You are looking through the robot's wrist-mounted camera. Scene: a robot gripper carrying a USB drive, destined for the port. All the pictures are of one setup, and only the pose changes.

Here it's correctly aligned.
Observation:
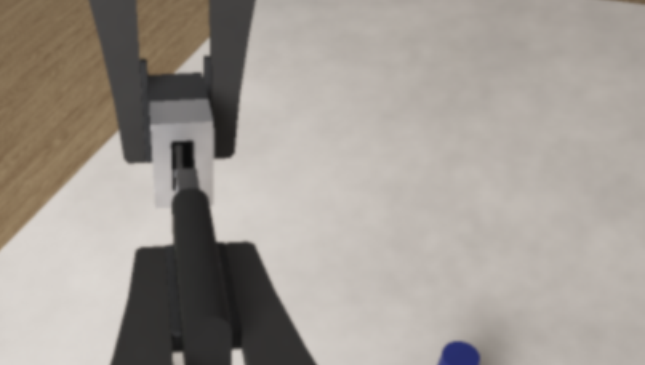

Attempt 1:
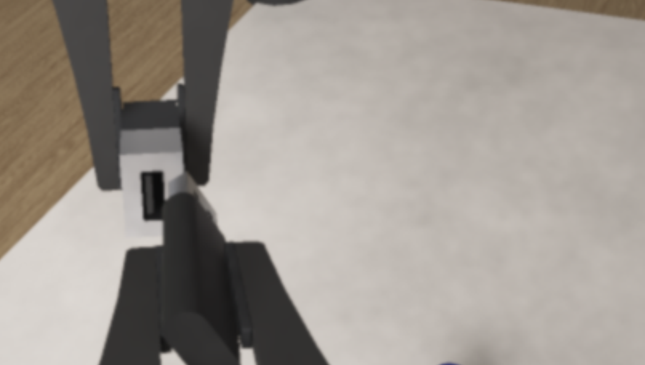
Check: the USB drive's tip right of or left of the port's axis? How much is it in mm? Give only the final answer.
Right, 8.6 mm
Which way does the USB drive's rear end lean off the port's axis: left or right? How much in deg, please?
Left, 1.7°
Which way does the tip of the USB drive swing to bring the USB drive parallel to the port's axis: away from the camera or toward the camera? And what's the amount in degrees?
Toward, 1.9°
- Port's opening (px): (153, 196)
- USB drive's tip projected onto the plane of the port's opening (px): (190, 178)
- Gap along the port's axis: 8.5 mm

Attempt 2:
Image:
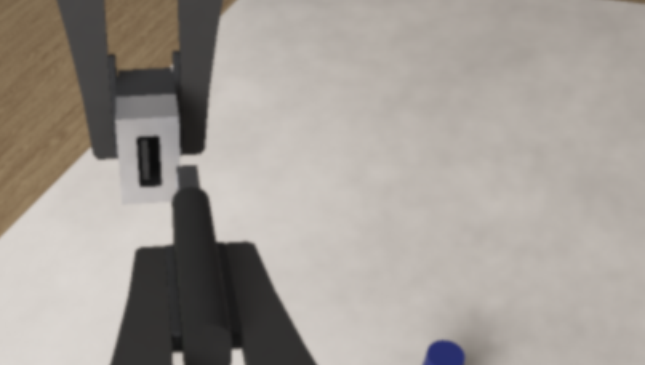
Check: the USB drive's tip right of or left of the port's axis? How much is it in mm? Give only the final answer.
Right, 7.6 mm
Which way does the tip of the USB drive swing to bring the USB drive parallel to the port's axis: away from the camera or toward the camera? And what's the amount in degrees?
Away, 2.6°
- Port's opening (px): (149, 162)
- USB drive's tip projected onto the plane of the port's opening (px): (183, 164)
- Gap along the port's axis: 11.6 mm

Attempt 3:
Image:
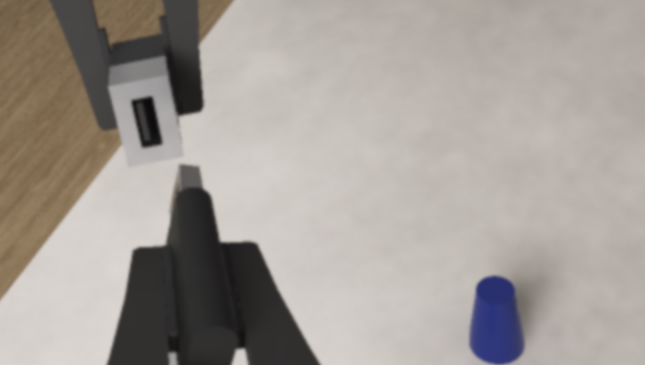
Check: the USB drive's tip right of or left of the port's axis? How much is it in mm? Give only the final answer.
Right, 6.8 mm
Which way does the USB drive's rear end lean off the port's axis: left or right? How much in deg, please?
Right, 0.5°
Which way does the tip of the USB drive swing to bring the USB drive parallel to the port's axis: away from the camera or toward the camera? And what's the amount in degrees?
Away, 3.1°
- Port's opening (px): (147, 122)
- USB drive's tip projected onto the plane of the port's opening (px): (177, 140)
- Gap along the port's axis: 23.6 mm

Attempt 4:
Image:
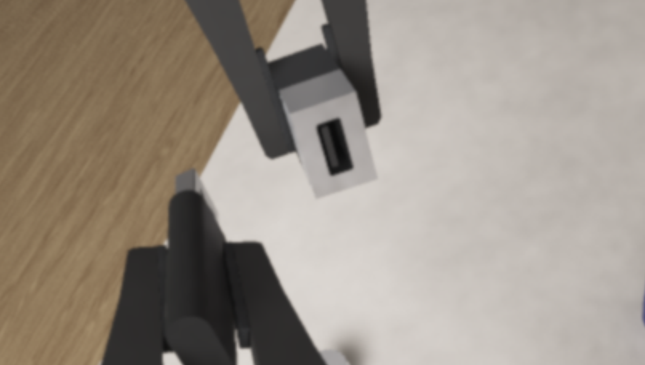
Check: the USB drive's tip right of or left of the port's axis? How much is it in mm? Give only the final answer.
Left, 30.1 mm
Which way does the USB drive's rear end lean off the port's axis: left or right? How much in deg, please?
Left, 3.1°
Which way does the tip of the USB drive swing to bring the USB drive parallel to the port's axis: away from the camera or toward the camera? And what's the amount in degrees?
Toward, 1.4°
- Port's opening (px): (335, 147)
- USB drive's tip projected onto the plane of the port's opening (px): (196, 191)
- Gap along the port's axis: 1.1 mm

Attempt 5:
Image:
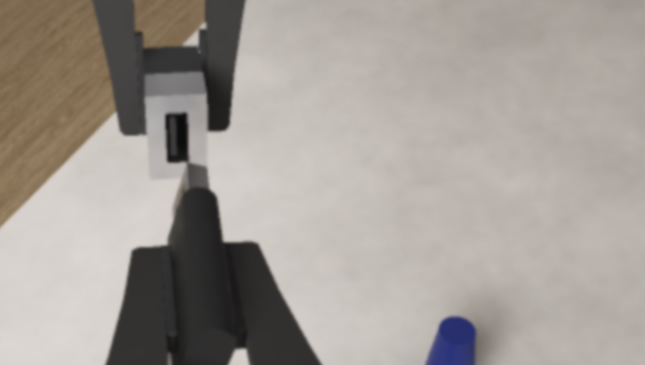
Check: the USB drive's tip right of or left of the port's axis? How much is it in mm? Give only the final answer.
Right, 1.5 mm
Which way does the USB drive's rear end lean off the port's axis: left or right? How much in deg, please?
Left, 0.9°
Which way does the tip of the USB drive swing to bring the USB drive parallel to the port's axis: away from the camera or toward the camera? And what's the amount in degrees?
Away, 2.0°
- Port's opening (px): (177, 138)
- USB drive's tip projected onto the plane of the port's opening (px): (184, 148)
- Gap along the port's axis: 17.6 mm

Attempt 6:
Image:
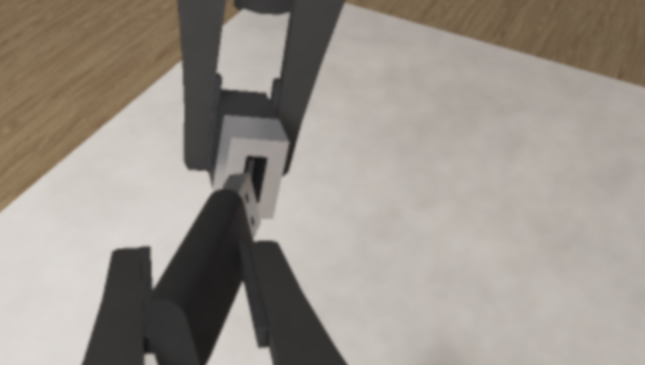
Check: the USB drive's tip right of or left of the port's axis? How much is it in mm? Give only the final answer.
Left, 2.9 mm
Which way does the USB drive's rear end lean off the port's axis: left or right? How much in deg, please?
Left, 19.3°
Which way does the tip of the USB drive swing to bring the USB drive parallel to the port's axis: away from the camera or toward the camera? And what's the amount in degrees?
Toward, 9.5°
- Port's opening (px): (252, 179)
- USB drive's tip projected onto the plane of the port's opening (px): (231, 154)
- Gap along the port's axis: 21.2 mm

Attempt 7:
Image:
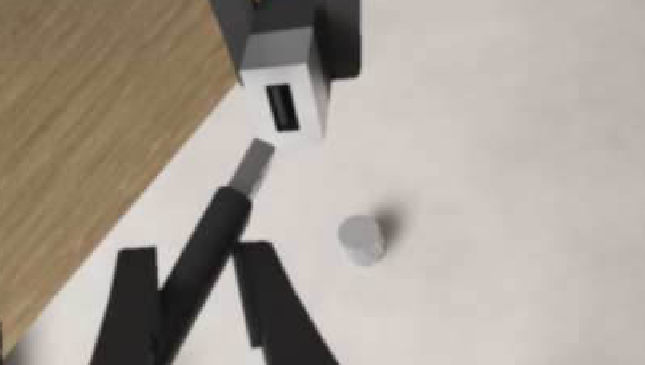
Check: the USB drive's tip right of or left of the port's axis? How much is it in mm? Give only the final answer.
Left, 2.2 mm
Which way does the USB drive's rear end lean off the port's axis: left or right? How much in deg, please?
Left, 16.1°
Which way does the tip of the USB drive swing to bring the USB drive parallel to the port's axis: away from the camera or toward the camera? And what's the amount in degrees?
Away, 21.7°
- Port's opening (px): (283, 108)
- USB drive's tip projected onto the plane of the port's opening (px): (273, 102)
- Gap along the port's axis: 16.0 mm
